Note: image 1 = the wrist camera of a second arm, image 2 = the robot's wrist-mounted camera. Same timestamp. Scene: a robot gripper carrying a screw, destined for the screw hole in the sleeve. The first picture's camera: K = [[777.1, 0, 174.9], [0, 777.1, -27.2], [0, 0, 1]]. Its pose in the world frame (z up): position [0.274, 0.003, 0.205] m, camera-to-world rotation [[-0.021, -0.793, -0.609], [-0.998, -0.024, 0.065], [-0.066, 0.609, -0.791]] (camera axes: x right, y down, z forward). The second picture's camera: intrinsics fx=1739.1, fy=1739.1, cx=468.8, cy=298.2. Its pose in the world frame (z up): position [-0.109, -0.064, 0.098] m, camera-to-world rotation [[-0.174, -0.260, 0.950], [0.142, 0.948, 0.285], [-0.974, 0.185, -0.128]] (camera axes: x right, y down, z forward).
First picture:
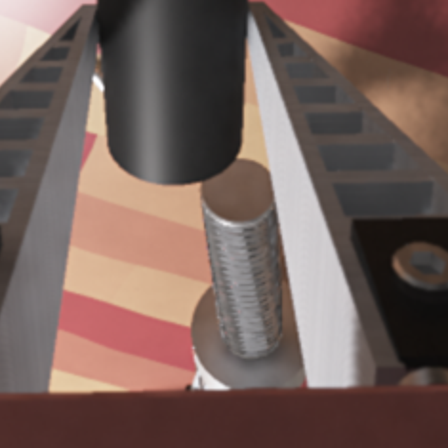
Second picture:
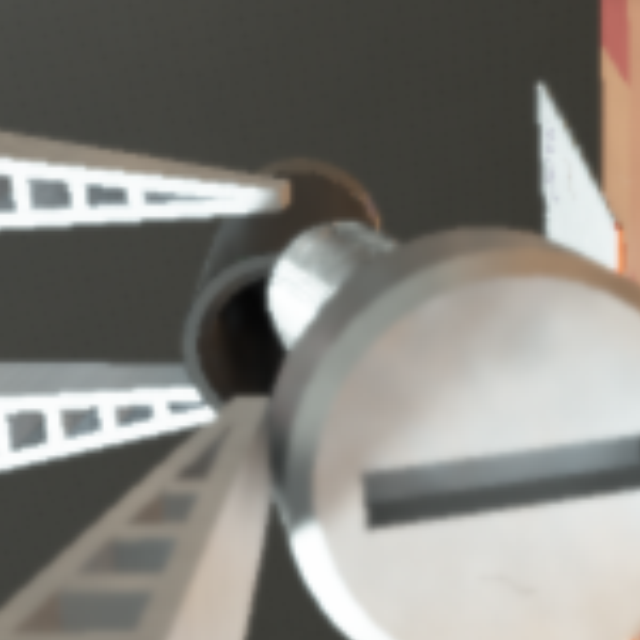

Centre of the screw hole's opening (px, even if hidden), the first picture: [174, 137]
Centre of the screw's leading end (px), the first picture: [238, 189]
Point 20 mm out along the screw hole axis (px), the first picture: [175, 203]
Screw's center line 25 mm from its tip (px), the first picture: [243, 241]
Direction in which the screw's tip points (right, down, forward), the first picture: [-0.10, -0.75, -0.66]
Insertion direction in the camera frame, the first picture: [-0.01, -0.87, -0.50]
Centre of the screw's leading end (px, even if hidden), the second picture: [341, 292]
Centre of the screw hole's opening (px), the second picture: [280, 346]
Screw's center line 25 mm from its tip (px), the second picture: [375, 327]
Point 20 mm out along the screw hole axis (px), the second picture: [272, 391]
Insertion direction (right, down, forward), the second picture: [-0.05, -0.28, 0.96]
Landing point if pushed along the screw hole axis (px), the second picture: [346, 241]
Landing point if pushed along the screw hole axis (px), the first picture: [241, 103]

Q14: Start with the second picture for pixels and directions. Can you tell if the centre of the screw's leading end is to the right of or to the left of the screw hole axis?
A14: Right

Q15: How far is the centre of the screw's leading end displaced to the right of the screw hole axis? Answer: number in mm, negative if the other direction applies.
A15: 7.4

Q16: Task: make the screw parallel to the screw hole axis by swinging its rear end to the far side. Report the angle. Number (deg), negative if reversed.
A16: 8

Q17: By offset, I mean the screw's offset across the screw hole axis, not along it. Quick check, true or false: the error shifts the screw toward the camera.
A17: True

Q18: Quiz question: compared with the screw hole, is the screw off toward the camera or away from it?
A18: Toward it

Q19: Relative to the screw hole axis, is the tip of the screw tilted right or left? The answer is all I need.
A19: Left

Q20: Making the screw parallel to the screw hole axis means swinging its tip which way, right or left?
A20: Right

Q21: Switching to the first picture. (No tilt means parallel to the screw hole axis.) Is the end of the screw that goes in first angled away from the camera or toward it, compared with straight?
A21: toward

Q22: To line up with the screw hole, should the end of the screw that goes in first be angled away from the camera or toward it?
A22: away

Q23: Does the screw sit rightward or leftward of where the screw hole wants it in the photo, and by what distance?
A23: Rightward, 14.9 mm

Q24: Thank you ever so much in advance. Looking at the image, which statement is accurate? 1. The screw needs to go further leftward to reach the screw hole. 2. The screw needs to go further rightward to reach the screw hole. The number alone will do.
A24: 1
